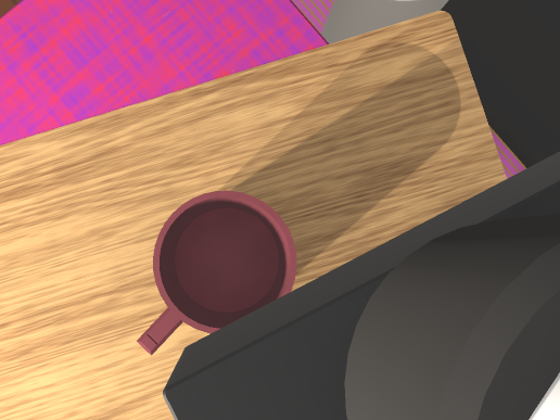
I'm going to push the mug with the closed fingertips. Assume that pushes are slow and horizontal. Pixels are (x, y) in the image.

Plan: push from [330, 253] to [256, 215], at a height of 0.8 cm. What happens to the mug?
It slides, and turns counterclockwise by about 45° (seen from above).
